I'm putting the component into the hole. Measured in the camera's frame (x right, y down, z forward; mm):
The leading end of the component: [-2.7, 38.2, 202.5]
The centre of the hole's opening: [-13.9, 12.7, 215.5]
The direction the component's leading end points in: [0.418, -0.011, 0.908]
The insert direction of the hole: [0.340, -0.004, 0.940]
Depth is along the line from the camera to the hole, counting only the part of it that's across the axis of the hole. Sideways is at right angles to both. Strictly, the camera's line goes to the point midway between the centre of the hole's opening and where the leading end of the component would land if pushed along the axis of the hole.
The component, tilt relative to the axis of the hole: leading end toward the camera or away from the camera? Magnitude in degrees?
toward, 5 deg
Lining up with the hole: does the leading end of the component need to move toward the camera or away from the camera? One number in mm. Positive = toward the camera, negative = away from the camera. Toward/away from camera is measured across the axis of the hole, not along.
-6.2
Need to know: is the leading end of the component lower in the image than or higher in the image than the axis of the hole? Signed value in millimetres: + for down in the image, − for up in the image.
28.9
